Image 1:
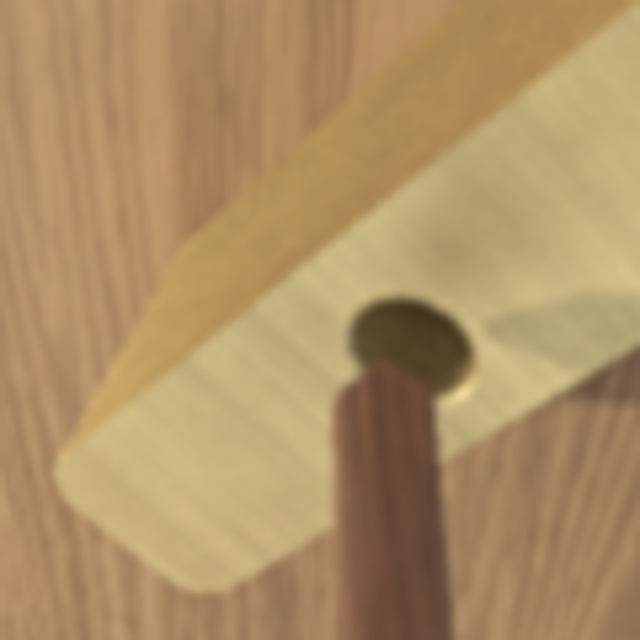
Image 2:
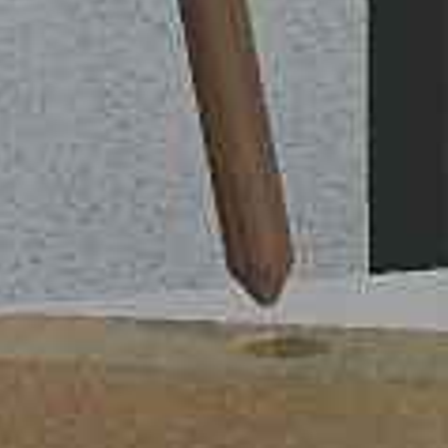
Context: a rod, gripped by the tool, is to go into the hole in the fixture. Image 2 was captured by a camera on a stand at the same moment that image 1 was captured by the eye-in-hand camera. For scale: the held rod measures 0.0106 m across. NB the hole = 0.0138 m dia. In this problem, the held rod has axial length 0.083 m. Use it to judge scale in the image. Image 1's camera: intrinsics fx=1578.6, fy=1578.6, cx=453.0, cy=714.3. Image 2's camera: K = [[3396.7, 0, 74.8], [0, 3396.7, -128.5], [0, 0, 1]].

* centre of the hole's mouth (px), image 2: [282, 345]
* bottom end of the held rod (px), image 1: [381, 370]
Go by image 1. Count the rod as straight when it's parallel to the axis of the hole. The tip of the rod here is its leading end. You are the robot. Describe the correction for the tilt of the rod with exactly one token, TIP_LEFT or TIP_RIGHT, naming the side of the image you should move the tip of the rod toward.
TIP_RIGHT
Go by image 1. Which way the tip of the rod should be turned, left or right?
It should be turned to the right.
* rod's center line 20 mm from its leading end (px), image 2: [245, 178]
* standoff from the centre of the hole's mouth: 7.0 mm
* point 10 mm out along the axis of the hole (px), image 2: [282, 282]
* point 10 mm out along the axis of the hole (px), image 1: [386, 415]
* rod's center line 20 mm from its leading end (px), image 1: [389, 509]
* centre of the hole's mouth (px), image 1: [412, 353]
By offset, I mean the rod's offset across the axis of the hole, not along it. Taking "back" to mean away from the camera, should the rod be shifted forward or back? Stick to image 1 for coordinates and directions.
back
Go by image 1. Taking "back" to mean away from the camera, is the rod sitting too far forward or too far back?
too far forward
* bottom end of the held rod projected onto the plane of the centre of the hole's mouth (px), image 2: [269, 350]
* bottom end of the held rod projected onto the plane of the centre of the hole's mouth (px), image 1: [400, 327]
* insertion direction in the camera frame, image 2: [0.02, 0.99, 0.13]
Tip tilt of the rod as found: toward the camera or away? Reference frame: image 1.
As found, the tip is tilted 6° away from the camera.
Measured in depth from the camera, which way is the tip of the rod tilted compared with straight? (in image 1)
Away from the camera
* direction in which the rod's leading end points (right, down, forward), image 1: [-0.06, -0.80, 0.60]
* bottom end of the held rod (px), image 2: [269, 306]
